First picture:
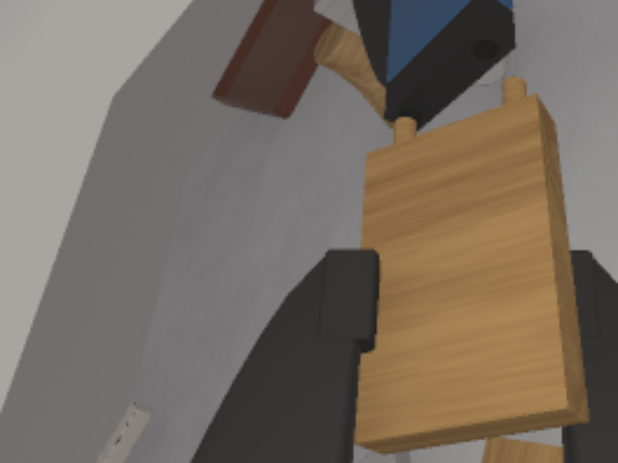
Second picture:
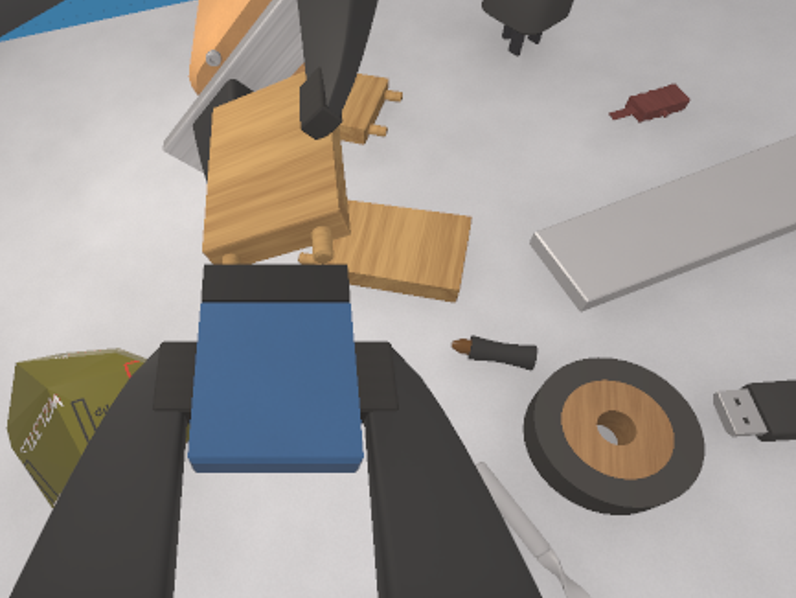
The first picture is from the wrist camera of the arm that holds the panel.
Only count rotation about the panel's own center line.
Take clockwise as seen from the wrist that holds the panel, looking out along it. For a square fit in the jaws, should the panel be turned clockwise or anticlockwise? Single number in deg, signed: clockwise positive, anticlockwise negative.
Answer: 28
